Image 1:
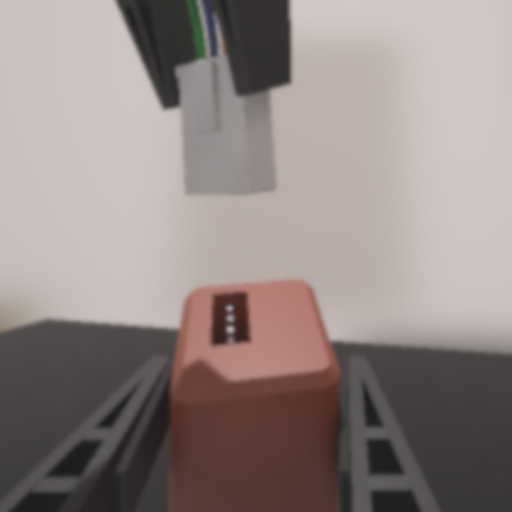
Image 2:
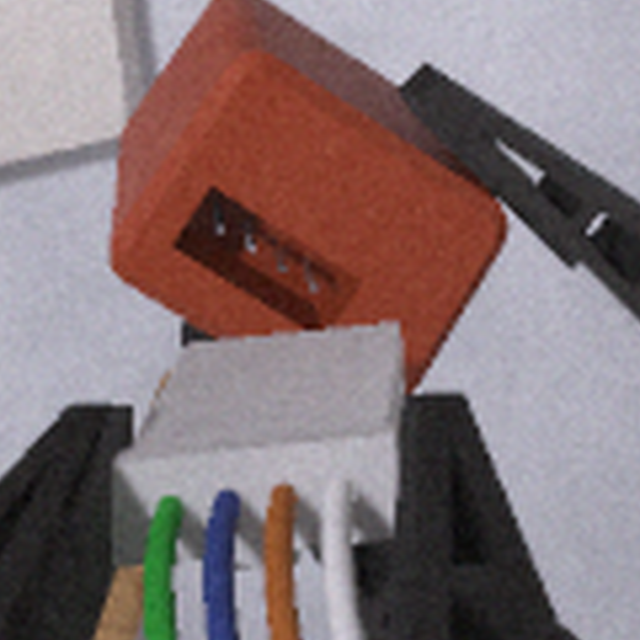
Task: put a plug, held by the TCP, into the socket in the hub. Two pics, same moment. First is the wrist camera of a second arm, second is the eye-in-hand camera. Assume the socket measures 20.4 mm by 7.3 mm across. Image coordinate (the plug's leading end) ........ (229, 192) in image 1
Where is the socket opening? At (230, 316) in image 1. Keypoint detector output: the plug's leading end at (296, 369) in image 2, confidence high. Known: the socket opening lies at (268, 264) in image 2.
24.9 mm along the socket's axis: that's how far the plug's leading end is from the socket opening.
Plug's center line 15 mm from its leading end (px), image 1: (224, 114)
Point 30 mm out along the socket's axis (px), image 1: (231, 164)
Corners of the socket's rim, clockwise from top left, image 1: (212, 294), (247, 290), (251, 342), (209, 346)
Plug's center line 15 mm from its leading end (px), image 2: (275, 438)
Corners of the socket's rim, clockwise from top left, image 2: (211, 185), (363, 281), (325, 341), (171, 246)
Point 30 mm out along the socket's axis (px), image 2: (293, 384)
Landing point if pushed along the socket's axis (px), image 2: (275, 272)
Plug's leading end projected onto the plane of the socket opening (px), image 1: (228, 319)
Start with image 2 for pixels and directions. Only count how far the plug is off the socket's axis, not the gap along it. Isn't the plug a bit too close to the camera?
No
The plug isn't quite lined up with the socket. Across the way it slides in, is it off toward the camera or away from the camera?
away
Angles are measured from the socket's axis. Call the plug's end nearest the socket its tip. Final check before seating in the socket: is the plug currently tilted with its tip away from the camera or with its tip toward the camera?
It is tilted with its tip 6° away from the camera.
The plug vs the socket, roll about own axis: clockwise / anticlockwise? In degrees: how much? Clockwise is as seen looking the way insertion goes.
39° anticlockwise
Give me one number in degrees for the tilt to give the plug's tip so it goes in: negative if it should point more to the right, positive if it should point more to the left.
+11°
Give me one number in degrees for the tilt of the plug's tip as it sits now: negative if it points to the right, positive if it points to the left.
-11°
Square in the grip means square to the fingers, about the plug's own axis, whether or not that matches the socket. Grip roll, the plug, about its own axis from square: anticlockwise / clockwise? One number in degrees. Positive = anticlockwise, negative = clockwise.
4
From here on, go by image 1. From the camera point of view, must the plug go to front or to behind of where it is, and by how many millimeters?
To behind, 1.1 mm
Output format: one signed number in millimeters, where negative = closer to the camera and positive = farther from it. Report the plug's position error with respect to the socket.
-1.1
